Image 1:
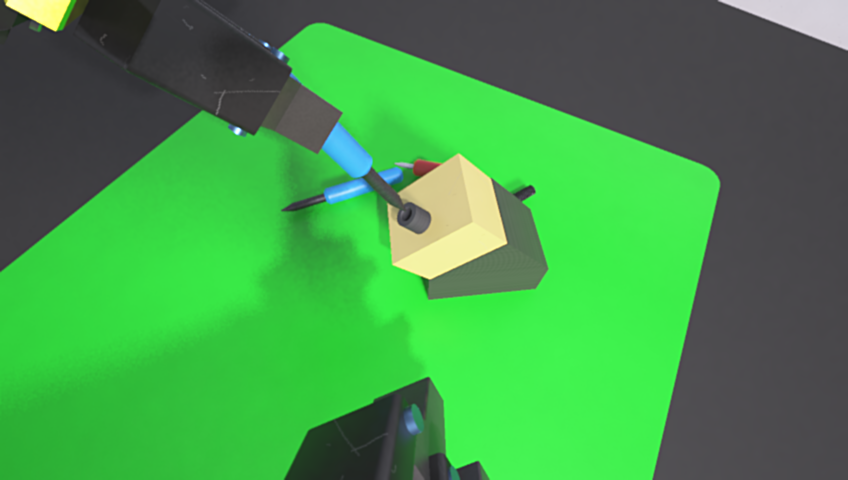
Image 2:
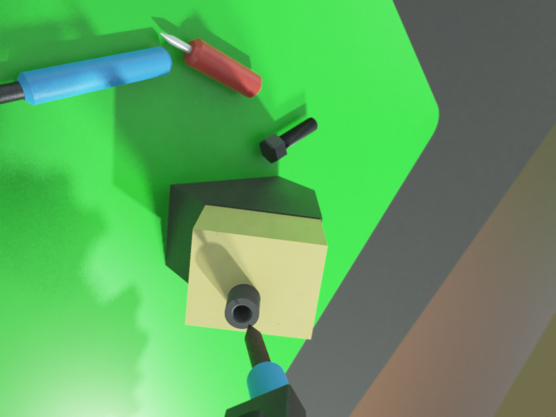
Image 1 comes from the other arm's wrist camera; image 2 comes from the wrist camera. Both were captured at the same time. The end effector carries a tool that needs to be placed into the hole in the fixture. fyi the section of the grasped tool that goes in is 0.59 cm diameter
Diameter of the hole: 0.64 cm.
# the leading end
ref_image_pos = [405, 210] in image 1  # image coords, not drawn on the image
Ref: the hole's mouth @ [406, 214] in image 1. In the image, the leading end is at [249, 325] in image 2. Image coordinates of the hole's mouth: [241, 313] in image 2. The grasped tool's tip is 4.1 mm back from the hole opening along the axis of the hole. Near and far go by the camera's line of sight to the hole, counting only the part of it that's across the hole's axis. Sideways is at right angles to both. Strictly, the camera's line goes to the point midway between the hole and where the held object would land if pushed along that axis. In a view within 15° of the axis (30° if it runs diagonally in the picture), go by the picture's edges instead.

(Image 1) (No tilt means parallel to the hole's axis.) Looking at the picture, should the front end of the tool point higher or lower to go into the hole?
higher
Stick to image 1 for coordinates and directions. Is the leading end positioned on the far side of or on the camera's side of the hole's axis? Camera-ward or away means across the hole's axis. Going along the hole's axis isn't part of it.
camera's side
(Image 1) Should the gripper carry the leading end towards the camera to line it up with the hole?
no
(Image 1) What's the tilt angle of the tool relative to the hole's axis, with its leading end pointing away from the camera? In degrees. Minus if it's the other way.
3
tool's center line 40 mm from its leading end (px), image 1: [347, 153]
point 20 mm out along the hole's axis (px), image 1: [374, 197]
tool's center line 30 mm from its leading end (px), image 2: [264, 374]
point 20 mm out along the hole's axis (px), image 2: [236, 347]
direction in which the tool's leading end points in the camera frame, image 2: [-0.20, -0.22, 0.96]
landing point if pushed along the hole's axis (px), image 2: [250, 319]
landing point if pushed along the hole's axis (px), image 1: [411, 214]
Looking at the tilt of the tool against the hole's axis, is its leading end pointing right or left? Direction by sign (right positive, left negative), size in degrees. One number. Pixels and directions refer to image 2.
-11
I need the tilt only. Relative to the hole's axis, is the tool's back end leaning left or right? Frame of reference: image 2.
right
